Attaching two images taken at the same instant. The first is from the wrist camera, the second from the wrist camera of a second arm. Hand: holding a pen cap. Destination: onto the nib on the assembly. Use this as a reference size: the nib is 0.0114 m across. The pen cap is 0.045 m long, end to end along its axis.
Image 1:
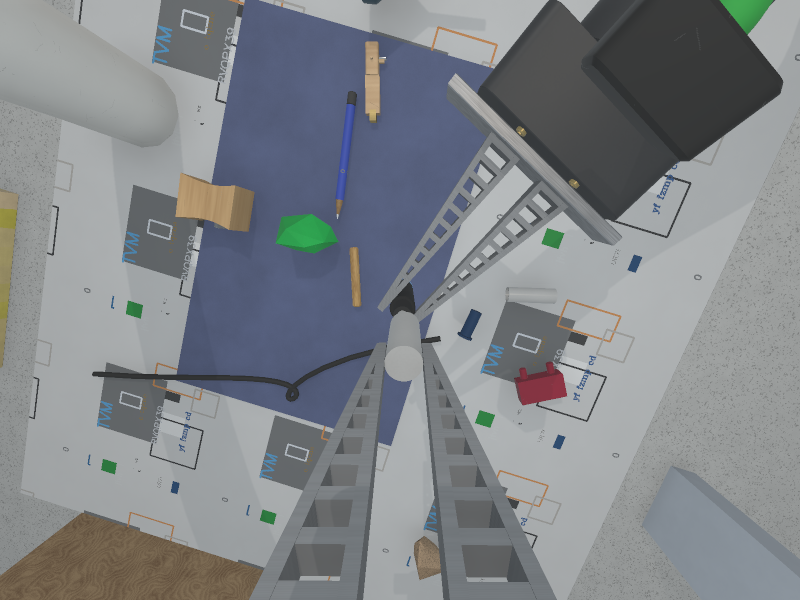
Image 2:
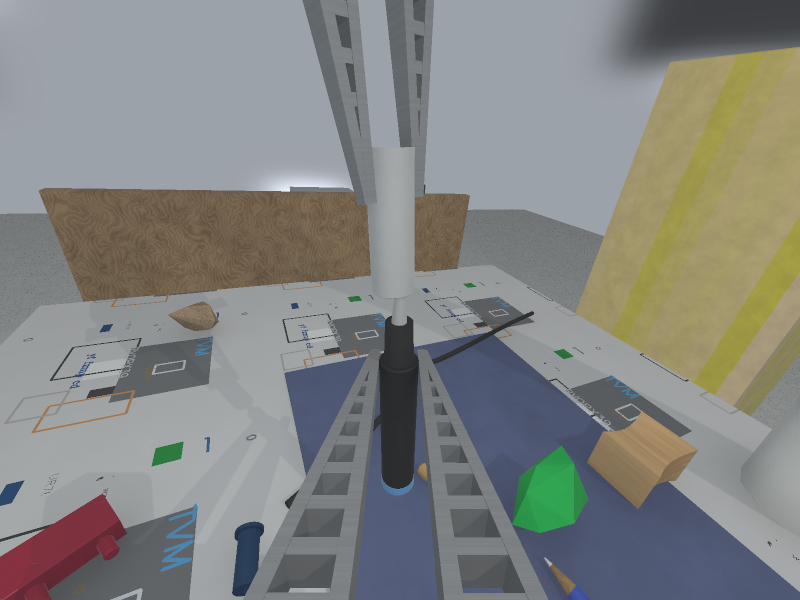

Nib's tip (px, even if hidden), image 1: [402, 321]
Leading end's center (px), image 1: [404, 325]
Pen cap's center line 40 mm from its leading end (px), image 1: [403, 358]
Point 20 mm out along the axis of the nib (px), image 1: [402, 332]
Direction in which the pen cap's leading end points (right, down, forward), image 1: [0.02, -0.26, 0.97]
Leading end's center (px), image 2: [393, 290]
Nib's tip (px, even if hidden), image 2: [399, 293]
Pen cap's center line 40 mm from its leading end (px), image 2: [389, 164]
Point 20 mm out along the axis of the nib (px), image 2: [400, 237]
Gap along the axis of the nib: 0.10 cm
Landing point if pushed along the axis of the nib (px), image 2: [393, 293]
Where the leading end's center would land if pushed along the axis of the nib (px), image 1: [404, 324]

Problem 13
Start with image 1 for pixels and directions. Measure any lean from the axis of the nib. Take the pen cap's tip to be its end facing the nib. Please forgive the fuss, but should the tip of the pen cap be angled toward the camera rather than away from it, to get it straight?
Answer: No

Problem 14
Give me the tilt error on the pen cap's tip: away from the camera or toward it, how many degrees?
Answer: Toward the camera, 3°

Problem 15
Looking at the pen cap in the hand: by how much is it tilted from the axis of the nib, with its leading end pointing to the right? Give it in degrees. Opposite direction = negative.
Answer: 1

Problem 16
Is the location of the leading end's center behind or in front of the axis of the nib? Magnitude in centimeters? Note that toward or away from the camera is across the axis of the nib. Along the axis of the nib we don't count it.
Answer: Behind, 0.19 cm

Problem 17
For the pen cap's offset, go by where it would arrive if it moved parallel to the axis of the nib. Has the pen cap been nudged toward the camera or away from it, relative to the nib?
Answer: Away from it

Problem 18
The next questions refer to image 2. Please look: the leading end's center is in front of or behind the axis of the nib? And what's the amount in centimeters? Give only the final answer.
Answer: Behind, 0.06 cm

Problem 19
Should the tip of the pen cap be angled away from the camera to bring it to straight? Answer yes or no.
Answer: yes
